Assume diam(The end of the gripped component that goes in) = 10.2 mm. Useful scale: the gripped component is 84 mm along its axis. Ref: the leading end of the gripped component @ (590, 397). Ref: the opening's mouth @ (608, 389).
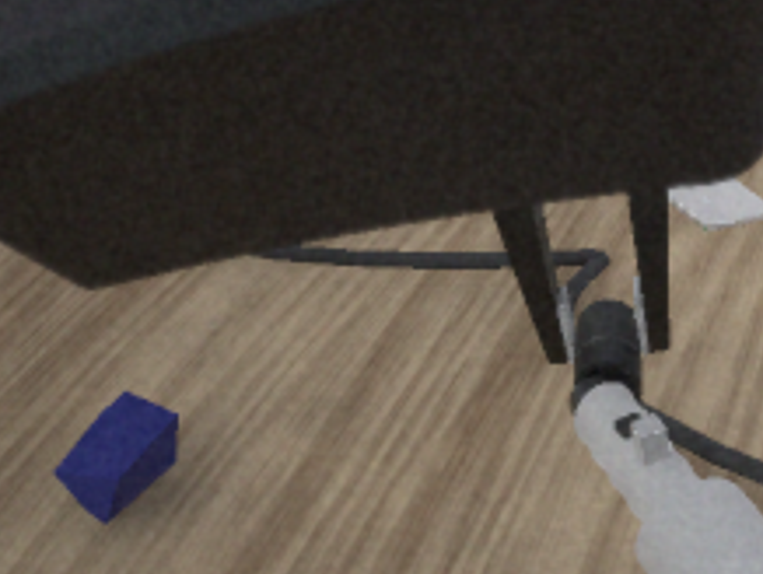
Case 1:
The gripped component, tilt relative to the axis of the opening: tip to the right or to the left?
Left

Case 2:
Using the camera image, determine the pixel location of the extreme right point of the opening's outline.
(633, 389)

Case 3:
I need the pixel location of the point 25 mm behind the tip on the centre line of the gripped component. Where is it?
(647, 471)

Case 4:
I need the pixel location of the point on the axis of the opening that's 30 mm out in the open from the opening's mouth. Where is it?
(608, 493)

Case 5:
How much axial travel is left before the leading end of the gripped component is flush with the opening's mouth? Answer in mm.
2.2 mm

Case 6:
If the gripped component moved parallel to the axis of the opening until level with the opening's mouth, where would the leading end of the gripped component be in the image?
(590, 390)
